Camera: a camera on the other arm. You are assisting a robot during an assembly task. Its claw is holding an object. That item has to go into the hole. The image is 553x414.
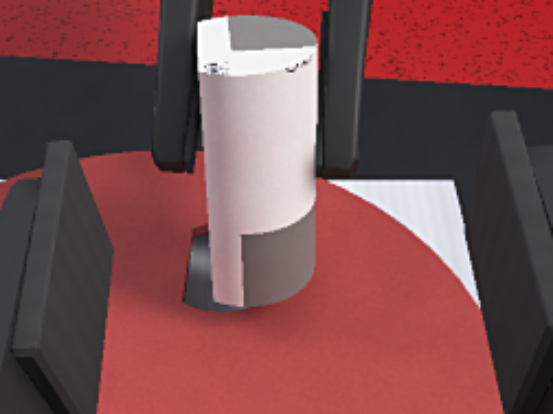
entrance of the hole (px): (223, 264)
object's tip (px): (249, 263)
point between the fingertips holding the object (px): (252, 170)
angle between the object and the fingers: 60°
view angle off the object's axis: 52°
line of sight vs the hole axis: 45°
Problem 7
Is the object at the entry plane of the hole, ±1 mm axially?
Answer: no
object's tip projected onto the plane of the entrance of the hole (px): (249, 279)
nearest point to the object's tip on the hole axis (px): (222, 247)
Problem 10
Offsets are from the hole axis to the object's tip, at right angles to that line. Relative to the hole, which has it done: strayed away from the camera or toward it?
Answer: toward
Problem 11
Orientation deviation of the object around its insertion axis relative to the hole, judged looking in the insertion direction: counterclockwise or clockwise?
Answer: counterclockwise
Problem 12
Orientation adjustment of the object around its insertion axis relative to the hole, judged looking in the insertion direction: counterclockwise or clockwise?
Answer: clockwise
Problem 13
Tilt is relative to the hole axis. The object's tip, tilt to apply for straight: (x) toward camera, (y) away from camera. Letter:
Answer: y
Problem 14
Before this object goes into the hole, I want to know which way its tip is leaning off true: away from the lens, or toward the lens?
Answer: Toward the lens
